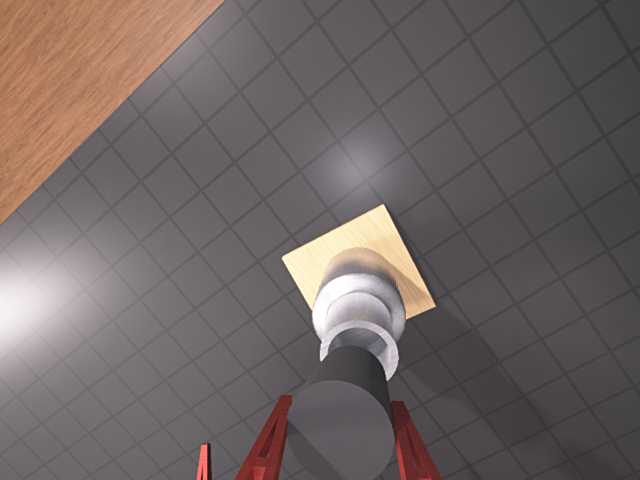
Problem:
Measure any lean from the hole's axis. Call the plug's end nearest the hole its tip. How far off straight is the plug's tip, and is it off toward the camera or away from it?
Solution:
9.2°, away from the camera
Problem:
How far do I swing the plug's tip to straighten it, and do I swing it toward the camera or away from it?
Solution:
9.2°, toward the camera
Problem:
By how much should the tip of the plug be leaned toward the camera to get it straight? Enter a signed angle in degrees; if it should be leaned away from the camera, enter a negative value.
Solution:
9.2°
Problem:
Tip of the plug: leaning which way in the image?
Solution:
Right
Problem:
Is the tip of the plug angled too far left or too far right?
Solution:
Too far right
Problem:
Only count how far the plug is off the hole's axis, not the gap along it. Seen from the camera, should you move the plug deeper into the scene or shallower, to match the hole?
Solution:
Deeper
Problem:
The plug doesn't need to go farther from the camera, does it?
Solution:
Yes, it does.
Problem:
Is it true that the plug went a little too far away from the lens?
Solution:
No
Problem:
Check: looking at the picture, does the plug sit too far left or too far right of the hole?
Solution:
Too far left
